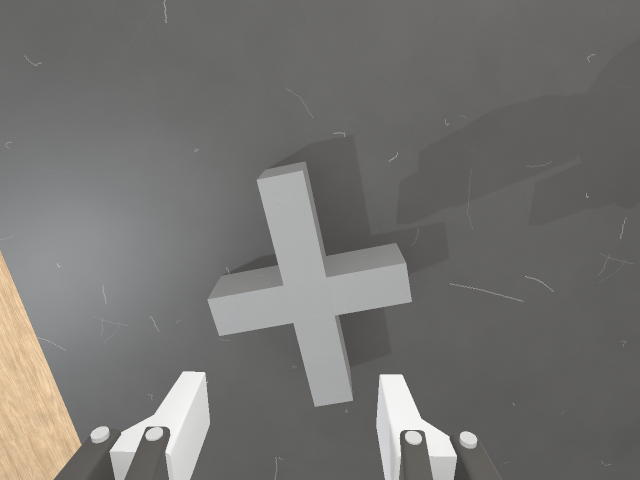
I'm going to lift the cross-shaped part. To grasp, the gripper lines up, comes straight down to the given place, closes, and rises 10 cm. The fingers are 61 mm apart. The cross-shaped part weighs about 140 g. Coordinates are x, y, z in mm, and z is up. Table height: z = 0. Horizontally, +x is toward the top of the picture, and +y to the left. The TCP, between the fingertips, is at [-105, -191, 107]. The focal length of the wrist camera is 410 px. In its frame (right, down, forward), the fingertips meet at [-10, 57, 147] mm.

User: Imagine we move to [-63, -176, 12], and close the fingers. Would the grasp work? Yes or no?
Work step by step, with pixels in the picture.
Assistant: Open fingertips: [219, 214] and [331, 215]
Their height above the table: 12 mm
Way in: clear.
The fingers overlap it by 19 mm from their tips.
Width at the pads: 29 mm
Once gripped, the pads press on it head-on.
Weight: about 140 g
Center of mass: [310, 288], 43 mm horizontally from the middle of where it's gripped
The pads can hold that.
Answer: Yes

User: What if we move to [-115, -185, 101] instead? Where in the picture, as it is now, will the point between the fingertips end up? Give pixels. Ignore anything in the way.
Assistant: [278, 409]

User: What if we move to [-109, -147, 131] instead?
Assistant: [143, 463]

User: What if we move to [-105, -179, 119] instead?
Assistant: [253, 425]

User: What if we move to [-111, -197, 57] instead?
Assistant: [314, 336]

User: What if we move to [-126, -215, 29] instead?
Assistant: [346, 333]

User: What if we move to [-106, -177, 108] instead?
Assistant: [254, 403]

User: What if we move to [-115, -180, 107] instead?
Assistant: [264, 422]
